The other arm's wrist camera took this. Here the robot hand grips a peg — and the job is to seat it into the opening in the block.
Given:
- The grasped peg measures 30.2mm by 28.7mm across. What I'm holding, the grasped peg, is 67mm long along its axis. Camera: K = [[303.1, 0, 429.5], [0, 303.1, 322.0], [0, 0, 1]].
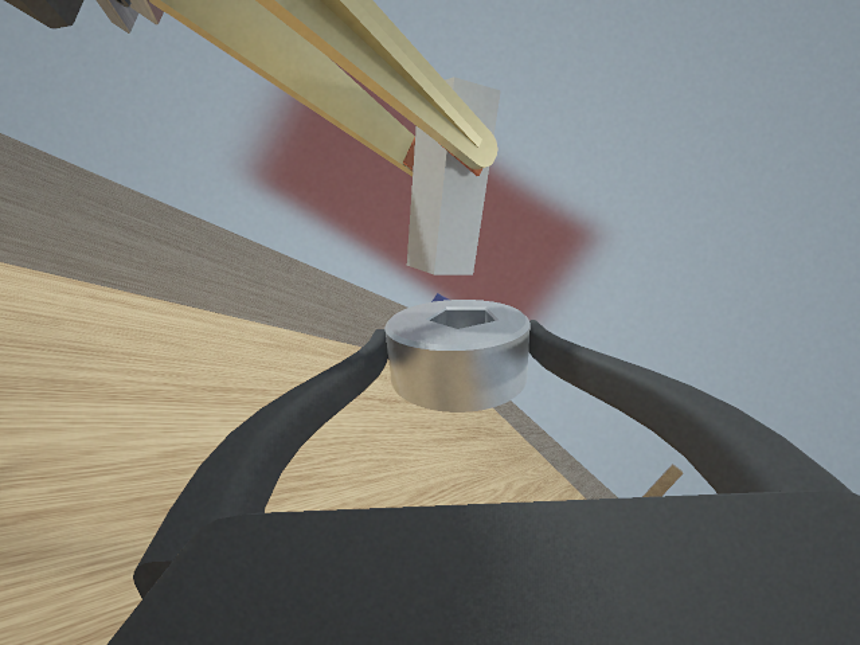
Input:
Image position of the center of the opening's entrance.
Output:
(462, 315)
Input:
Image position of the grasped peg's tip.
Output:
(441, 268)
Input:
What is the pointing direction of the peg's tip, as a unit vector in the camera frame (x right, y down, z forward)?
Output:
[-0.10, 0.93, 0.37]
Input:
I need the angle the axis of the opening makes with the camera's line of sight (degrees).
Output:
72
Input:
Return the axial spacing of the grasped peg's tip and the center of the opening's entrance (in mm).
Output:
24
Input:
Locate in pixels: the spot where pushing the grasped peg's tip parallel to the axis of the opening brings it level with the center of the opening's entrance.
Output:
(443, 318)
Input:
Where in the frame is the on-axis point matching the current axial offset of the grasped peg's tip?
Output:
(461, 266)
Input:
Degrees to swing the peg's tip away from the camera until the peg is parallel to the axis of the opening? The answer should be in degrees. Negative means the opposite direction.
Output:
-2
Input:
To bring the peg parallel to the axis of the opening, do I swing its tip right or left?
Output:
right
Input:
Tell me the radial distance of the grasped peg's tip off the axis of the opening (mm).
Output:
9
